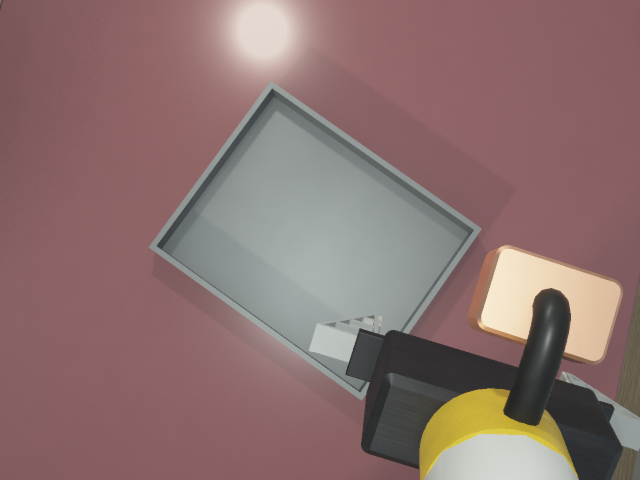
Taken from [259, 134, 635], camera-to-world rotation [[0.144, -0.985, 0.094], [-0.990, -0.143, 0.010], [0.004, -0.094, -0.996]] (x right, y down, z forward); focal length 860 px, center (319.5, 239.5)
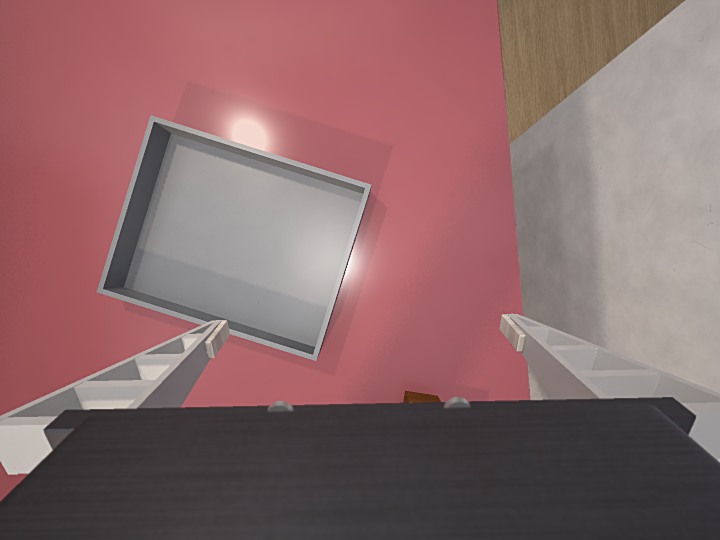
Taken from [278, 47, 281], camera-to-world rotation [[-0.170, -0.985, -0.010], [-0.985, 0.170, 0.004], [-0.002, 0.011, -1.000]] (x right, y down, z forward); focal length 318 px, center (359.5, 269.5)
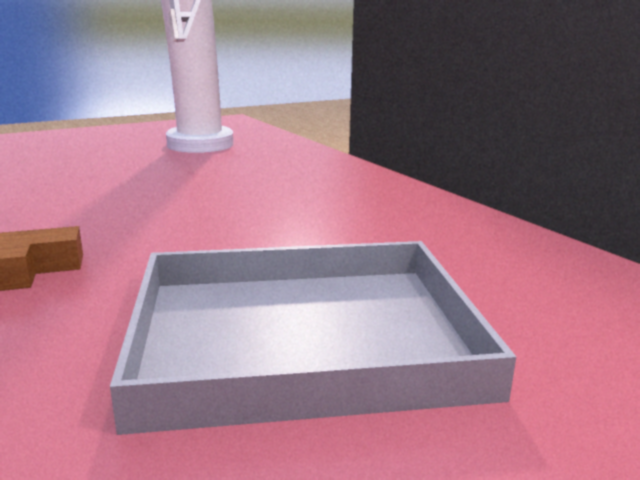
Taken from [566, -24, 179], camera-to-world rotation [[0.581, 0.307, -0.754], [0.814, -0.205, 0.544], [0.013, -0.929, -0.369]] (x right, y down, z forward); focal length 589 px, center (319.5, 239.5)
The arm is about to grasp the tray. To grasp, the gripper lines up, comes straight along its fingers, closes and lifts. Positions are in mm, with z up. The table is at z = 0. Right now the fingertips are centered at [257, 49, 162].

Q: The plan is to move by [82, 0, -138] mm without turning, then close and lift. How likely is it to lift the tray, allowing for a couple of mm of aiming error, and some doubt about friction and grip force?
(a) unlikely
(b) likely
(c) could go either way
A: c

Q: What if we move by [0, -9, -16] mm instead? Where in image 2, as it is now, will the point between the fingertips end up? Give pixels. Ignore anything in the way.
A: [385, 314]

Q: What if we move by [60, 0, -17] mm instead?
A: [340, 179]
